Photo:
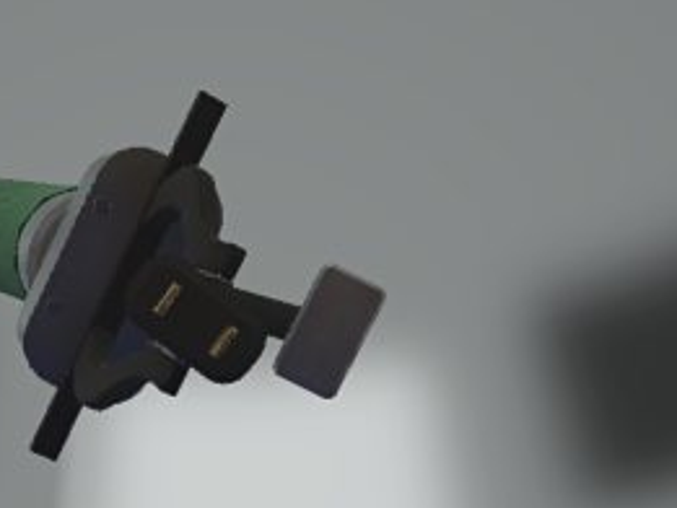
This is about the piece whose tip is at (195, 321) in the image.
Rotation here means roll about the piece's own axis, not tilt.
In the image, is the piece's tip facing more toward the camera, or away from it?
Toward

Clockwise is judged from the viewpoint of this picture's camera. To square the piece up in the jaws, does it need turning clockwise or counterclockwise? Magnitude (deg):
Counterclockwise, 11 degrees
